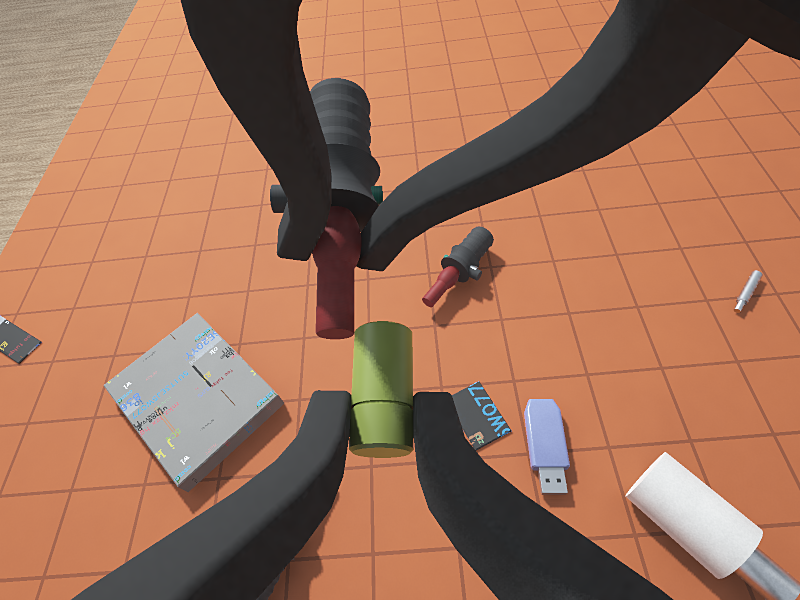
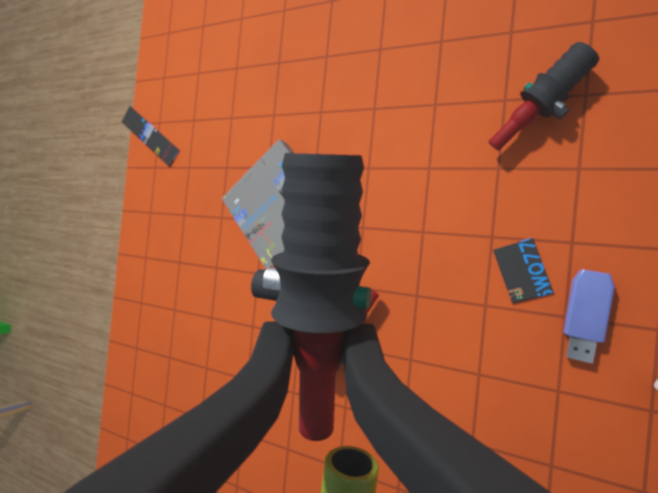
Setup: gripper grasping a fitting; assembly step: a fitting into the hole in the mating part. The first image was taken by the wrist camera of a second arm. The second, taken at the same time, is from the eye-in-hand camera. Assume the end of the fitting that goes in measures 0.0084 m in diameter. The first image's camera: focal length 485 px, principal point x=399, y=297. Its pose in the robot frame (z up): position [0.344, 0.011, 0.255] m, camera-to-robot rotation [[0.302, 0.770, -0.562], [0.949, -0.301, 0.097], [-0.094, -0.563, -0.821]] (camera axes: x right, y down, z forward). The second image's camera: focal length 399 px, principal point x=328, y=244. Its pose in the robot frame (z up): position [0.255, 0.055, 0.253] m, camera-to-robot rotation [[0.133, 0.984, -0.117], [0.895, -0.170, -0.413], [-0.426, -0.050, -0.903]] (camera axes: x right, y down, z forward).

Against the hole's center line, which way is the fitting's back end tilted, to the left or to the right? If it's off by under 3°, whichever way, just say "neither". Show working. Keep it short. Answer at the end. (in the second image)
Tip at x=316, y=429
50 mm back along its center line: x=321, y=222
If it were straight, that would be at x=338, y=220
The difference has a component of 15.5 px to the left
At about 4.62 px/mm, that's 15.5 / 4.62 = 3.4 mm
Its back end leans asin(3.4 / 50) = 4° that way, so its tip points to the right
=> Left
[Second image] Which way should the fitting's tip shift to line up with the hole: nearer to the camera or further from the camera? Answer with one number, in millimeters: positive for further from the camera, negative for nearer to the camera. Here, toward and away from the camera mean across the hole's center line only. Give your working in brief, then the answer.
The second image: tip at x=316, y=429, hole at x=351, y=461
The first image: tip at x=335, y=334, hole at x=383, y=332
Let g be the gap along the axis, d the offset away from the second image's camera, and s the offset to the right in the second image
s ≈ -8.9 mm
In the second image it looks 5.3 mm out along the axis: 0.82 g + 0.58 d + 0.03 s = 5.3
In the first image it looks -0.6 mm out along the axis: 0.92 g - 0.38 d - 0.1 s = -0.6
Solving: g = 1.5 mm, d = 7.5 mm
=> -7.5
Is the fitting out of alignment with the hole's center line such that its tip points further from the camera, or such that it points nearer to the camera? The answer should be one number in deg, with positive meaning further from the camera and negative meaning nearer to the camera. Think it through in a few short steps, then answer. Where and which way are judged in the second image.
If it were straight, the fitting would be seen about 58° from end-on
It's seen about 52° from end-on
Its back end leans 58 - 52 = 6° nearer to the camera, so its tip points further from the camera
=> +6
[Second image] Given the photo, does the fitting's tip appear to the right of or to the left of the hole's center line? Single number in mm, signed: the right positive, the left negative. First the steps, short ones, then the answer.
Tip at x=316, y=429, hole at x=351, y=461
Gap along the axis ≈ 1.5 mm
Pushed straight in, it lands at x=315, y=435
Its miss has a component of 39.1 px to the left
Scale that way ≈ 4.4 px/mm
Offset = 39.1 / 4.4 = 8.9 mm
=> -8.9
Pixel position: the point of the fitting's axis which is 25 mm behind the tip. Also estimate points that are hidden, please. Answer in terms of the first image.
x=336, y=231
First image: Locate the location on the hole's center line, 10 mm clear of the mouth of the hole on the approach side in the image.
x=384, y=289
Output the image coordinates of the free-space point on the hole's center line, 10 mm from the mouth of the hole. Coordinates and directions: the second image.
x=357, y=419
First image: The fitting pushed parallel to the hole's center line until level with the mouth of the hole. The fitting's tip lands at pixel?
x=334, y=340
